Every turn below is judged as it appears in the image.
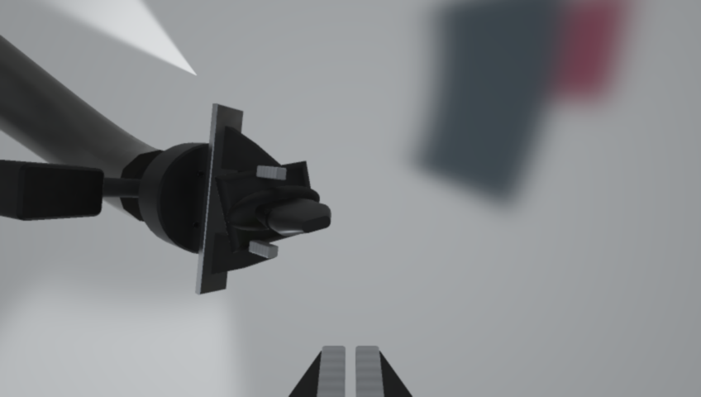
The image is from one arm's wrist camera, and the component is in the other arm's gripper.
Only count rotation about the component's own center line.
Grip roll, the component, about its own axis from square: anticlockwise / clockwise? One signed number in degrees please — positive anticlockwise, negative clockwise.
17
